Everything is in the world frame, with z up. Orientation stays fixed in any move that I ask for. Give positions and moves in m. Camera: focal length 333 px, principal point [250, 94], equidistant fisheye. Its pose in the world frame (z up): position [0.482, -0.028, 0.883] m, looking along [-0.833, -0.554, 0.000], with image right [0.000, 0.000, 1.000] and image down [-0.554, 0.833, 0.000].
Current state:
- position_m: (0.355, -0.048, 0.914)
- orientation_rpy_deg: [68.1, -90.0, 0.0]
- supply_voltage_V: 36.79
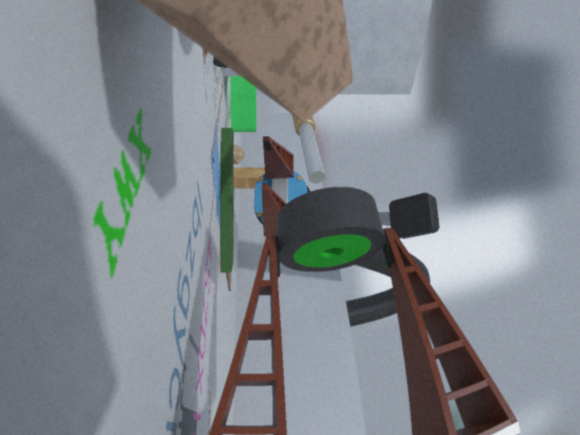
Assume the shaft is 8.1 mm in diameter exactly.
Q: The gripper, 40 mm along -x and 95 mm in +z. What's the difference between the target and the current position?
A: (-0.040, 0.000, 0.095)

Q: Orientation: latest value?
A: [68.1, -90.0, 0.0]

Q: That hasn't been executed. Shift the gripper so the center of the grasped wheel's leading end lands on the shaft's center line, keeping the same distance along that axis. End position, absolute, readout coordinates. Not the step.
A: (0.352, -0.046, 0.915)
